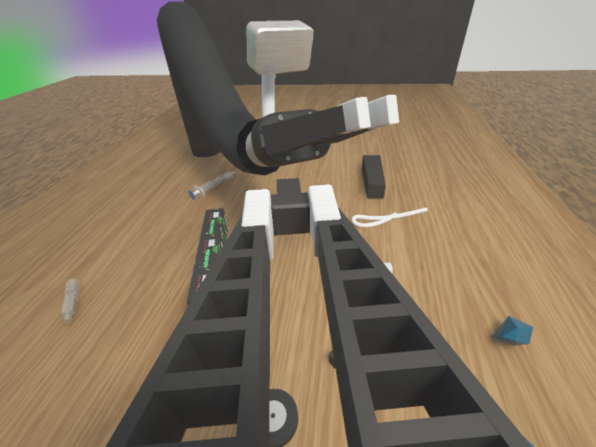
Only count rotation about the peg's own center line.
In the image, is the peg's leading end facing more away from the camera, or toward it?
away
